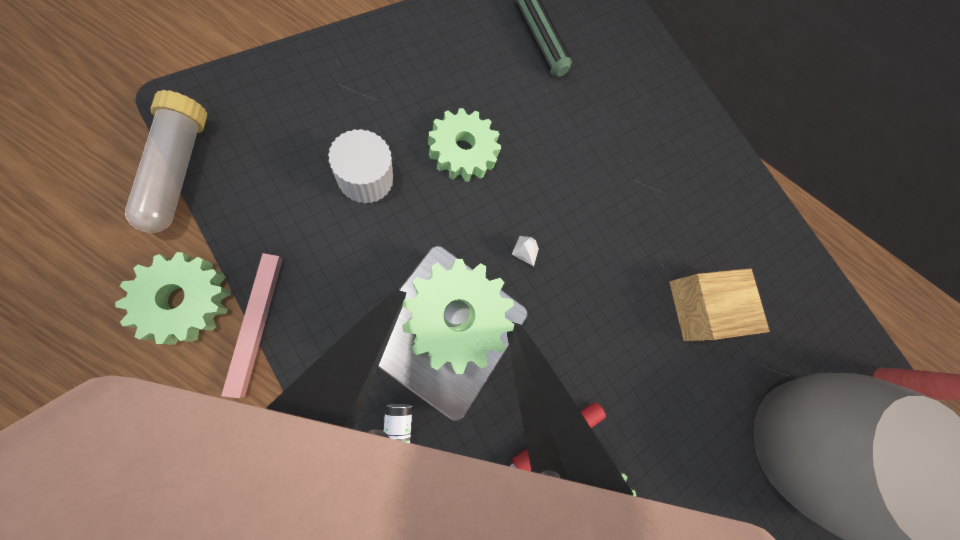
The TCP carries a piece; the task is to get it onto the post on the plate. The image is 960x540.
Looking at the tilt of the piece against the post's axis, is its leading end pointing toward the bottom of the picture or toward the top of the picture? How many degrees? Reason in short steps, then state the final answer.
Leading end at (456, 315)
10 mm back along its center line: (459, 315)
If it were straight, that would be at (459, 312)
The difference has a component of 2.4 px toward the bottom of the picture
At about 2.38 px/mm, that's 2.4 / 2.38 = 1.0 mm
Its rear end leans asin(1.0 / 10) = 6° that way, so its leading end points toward the top of the picture
So: up, 6°
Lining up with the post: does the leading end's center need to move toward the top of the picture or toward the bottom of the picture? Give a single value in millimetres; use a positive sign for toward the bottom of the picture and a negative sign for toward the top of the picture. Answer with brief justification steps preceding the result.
Leading end at (456, 315), post at (456, 310)
Gap along the axis ≈ 8.6 mm
Pushed straight on, it lands at (454, 317)
Its miss has a component of 7.0 px toward the bottom of the picture
Scale that way ≈ 2.12 px/mm
Offset = 7.0 / 2.12 = 3.3 mm
So: -3.3
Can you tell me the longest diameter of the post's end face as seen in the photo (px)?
28 px
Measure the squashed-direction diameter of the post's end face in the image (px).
27 px
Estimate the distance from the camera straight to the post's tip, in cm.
16.9 cm
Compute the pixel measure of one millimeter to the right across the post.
2.1
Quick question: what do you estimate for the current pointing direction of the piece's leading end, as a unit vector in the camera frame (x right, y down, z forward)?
[-0.15, 0.12, 0.98]
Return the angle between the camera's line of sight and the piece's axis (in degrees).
7°
